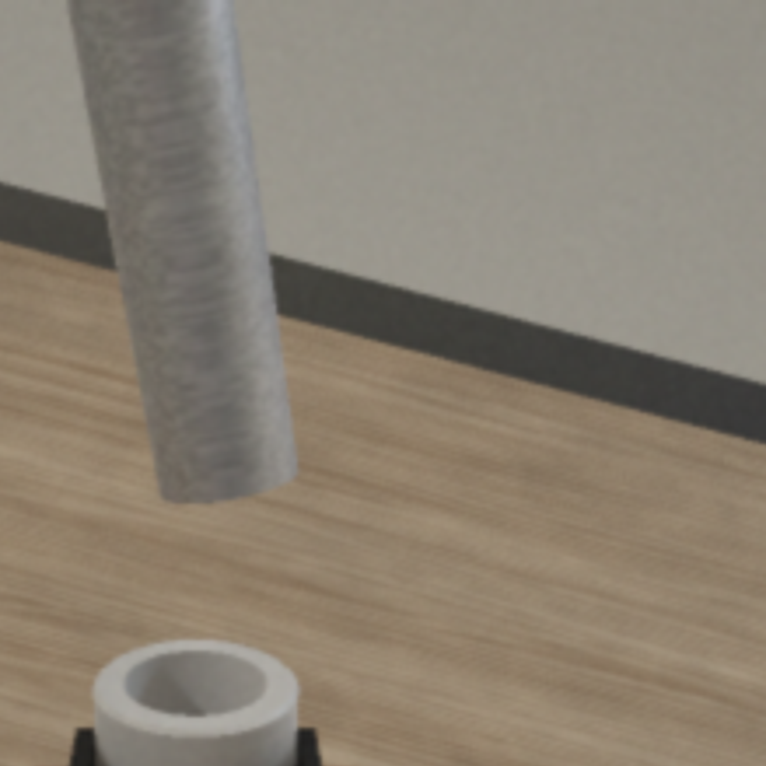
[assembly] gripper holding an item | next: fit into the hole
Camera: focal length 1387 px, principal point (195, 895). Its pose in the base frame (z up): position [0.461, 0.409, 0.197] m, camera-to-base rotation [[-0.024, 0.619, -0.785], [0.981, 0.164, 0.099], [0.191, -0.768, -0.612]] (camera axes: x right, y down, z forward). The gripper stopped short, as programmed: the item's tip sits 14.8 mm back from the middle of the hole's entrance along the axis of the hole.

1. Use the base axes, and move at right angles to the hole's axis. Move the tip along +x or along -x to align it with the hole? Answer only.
+x
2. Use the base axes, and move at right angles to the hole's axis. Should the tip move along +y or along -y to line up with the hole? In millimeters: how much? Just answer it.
-y, 2.3 mm
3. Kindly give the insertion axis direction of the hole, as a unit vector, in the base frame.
[0.05, 0.19, -0.98]
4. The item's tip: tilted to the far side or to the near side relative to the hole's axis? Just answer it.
Near side
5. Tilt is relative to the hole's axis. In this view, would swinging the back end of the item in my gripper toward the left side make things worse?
Yes
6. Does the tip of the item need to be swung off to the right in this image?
No.
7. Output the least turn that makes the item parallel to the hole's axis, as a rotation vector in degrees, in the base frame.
[-10, 5, 1]
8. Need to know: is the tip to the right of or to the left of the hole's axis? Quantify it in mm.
Right, 2.3 mm
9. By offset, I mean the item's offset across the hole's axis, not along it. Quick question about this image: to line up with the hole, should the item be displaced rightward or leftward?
It should be displaced leftward.
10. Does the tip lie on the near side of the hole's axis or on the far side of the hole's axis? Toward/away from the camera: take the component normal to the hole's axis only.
Far side
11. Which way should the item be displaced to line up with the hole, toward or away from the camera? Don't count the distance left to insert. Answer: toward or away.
toward
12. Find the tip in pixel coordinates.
(228, 482)
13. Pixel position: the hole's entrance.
(195, 682)
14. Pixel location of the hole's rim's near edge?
(194, 716)
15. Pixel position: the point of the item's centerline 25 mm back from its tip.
(163, 83)
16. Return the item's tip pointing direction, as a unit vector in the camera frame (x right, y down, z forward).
[0.17, 0.85, 0.49]
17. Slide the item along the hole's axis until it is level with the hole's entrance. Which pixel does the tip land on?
(226, 670)
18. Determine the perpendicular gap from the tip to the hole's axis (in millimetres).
3.1 mm
